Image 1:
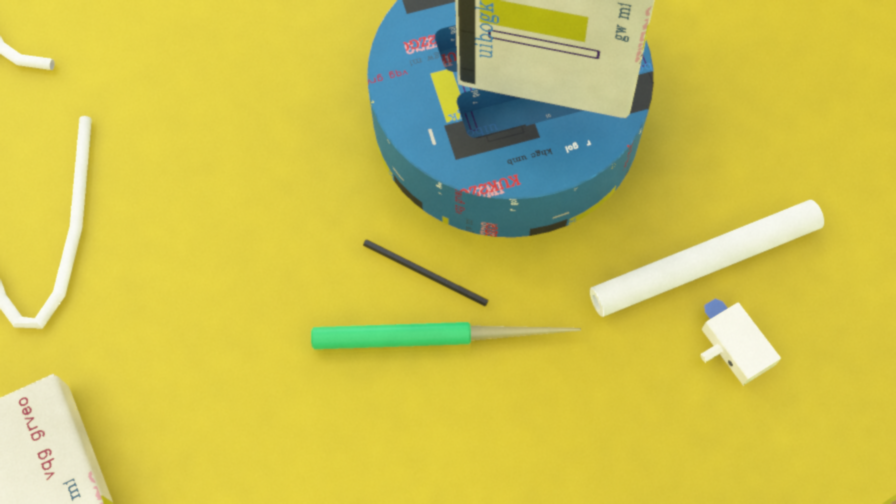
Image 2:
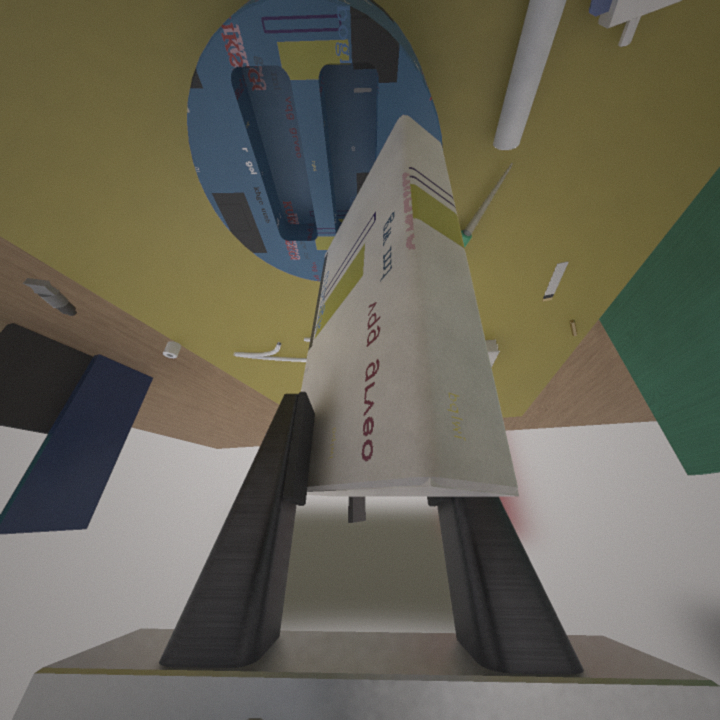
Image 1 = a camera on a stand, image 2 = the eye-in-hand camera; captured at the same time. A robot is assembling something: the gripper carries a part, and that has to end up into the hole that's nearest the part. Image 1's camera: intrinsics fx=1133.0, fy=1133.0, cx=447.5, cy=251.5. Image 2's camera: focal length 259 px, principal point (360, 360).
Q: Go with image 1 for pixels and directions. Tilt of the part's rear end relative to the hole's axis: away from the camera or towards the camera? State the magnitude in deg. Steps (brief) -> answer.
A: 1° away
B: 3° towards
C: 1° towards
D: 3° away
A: If it were straight, the part would be seen about 32° from end-on
It's seen about 35° from end-on
Its rear end leans 35 - 32 = 3° away from the camera, so its leading end points towards the camera
Answer: D

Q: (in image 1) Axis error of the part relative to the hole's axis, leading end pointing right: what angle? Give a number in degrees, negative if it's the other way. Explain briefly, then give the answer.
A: Leading end at (547, 83)
50 mm back along its center line: (553, 14)
If it were straight, that would be at (555, 18)
The difference has a component of 2.3 px left
At about 2.42 px/mm, that's 2.3 / 2.42 = 1.0 mm
Its rear end leans asin(1.0 / 50) = 1° that way, so its leading end points right
Answer: 1

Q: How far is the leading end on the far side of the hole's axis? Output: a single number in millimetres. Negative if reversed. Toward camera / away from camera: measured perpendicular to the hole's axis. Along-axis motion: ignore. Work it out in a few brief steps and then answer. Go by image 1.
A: Image 1: leading end at (547, 83), hole at (543, 96)
Image 2: leading end at (372, 211), hole at (352, 173)
Let g be the gap along the axis, d the offset away from image 1's camera, and s the offset to the right in image 1
s ≈ 0.7 mm
In image 1 it looks 5.9 mm out along the axis: 0.52 g + 0.85 d = 5.9
In image 2 it looks 15.3 mm out along the axis: 0.42 g - 0.3 d - 0.86 s = 15.3
Solving: g = 29.8 mm, d = -11.3 mm
Answer: -11.3

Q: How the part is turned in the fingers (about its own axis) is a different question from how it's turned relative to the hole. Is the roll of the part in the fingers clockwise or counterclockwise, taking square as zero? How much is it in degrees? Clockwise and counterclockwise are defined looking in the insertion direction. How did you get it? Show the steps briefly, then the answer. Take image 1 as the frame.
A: Across its leading end, its midline runs from (464, 66) to (631, 100)
Square in the fingers, that would run from (465, 104) to (627, 62)
So it's rolled about 31° clockwise
Answer: 31° clockwise

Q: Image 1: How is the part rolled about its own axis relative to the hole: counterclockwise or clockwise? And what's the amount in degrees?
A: 31° clockwise

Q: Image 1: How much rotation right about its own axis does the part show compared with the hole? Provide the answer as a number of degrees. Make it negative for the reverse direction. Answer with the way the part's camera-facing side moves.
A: -31
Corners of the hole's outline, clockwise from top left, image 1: (453, 94), (615, 53), (634, 97), (469, 140)
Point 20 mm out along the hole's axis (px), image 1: (546, 73)
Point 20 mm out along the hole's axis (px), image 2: (351, 193)
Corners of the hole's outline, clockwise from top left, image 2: (316, 64), (379, 62), (374, 239), (336, 240)
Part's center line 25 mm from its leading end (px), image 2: (370, 243)
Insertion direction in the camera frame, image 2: [0.00, -0.87, 0.49]
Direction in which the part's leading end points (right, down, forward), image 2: [0.05, -0.87, 0.49]
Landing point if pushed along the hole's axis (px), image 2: (371, 181)
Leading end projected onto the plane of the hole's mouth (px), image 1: (542, 116)

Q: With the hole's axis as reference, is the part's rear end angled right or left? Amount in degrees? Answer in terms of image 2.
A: 3° left

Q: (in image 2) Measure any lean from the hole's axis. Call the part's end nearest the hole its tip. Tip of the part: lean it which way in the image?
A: Left
